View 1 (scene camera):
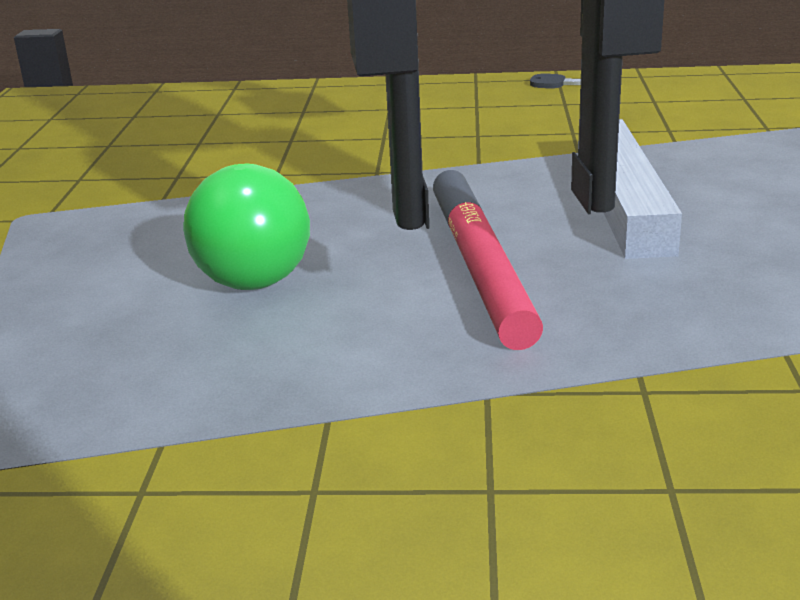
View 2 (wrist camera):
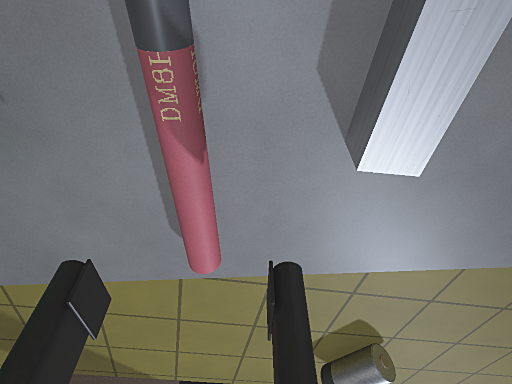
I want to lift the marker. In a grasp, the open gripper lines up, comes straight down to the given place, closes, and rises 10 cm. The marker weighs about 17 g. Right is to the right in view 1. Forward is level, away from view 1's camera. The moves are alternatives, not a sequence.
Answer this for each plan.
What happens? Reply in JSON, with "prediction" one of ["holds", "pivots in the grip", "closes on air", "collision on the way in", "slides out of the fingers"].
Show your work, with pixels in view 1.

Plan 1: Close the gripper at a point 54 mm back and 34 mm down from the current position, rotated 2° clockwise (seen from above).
Open fingertips: [432, 372] and [601, 359]
Their height above the table: 7 mm
Way in: clear.
Between the pads: nothing. They close 10 mm to the side of it.
Answer: {"prediction": "closes on air"}

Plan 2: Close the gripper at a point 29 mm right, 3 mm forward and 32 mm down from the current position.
Open fingertips: [506, 288] and [652, 274]
Their height above the table: 9 mm
Way in: a finger hits the marker at [494, 259].
Answer: {"prediction": "collision on the way in"}

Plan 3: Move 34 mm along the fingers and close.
Open fingertips: [428, 298] and [576, 284]
Their height above the table: 7 mm
Way in: clear.
The fingers overlap it by 9 mm from their tips.
Width at the pads: 15 mm
Once gripped, the pads press on it head-on.
Weight: about 17 g
Center of mass: [480, 247], 38 mm horizontally from the middle of where it's gripped
The pads can hold that.
Answer: {"prediction": "holds"}

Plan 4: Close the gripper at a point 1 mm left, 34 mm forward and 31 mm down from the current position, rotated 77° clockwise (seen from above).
Open fingertips: [466, 220] and [522, 274]
Their height above the table: 10 mm
Way in: a finger hits the marker at [466, 203].
Answer: {"prediction": "collision on the way in"}

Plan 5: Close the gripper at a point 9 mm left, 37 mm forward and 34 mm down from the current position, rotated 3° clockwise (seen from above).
Open fingertips: [404, 256] and [542, 246]
Their height above the table: 7 mm
Way in: clear.
The fingers overlap it by 9 mm from their tips.
Width at the pads: 15 mm
Once gripped, the pads press on it head-on.
Weight: about 17 g
Center of mass: [480, 247], 1 mm horizontally from the middle of where it's gripped
The pads can hold that.
Answer: {"prediction": "holds"}

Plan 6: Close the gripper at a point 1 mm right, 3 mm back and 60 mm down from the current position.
Open fingertips: [433, 361] and [578, 347]
Their height above the table: -19 mm
Way in: a finger hits the table at [574, 292].
Answer: {"prediction": "collision on the way in"}
